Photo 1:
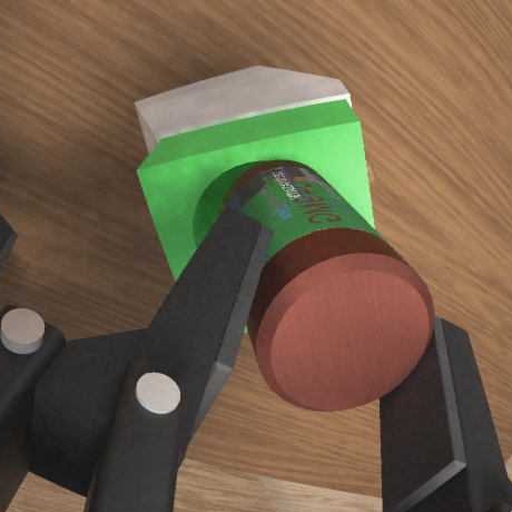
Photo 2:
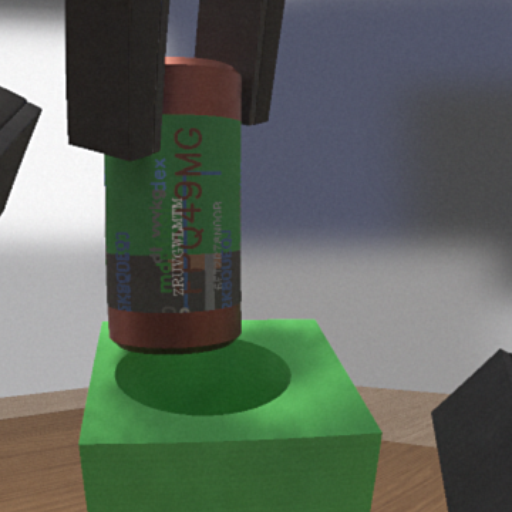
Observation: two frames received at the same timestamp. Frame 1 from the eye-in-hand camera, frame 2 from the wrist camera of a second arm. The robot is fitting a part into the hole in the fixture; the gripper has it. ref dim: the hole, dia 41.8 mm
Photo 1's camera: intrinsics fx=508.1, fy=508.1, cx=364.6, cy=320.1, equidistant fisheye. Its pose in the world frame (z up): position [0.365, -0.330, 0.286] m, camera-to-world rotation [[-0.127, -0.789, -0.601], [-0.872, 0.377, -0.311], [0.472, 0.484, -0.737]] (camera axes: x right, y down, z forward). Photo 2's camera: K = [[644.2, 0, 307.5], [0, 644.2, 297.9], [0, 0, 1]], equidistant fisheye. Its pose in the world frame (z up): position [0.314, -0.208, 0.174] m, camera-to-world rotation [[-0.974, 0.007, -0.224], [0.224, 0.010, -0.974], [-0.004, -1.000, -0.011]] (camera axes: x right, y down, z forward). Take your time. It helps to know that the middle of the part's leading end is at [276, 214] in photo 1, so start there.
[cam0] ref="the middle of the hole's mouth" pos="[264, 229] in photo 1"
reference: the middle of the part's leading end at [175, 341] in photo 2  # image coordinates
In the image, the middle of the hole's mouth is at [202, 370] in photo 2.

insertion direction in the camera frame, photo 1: [-0.15, -0.58, 0.80]
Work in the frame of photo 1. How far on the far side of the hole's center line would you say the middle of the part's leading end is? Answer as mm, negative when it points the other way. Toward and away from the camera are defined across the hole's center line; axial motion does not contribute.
-7
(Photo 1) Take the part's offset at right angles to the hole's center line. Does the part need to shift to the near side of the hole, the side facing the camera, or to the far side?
far
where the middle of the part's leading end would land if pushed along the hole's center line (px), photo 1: [276, 206]
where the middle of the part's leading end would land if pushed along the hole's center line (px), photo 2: [175, 362]
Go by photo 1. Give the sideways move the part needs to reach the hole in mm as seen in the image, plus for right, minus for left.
-3 mm
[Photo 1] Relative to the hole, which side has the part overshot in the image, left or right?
Right
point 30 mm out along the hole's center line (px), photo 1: [262, 284]
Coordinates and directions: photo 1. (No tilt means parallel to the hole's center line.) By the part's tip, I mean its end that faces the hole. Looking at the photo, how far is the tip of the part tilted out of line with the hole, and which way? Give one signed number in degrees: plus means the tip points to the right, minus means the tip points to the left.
-11°
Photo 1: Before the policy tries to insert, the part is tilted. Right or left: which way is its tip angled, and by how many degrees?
Left, 11 degrees
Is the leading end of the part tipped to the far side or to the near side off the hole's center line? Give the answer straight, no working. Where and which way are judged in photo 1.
far side
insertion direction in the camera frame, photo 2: [-0.07, 0.94, 0.34]
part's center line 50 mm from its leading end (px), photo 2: [172, 128]
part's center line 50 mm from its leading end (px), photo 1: [329, 304]
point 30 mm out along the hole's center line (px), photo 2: [204, 247]
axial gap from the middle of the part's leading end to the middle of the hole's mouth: 5 mm
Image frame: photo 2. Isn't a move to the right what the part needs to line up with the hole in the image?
Yes
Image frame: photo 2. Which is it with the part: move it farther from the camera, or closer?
Move it closer to the camera, 5 mm.
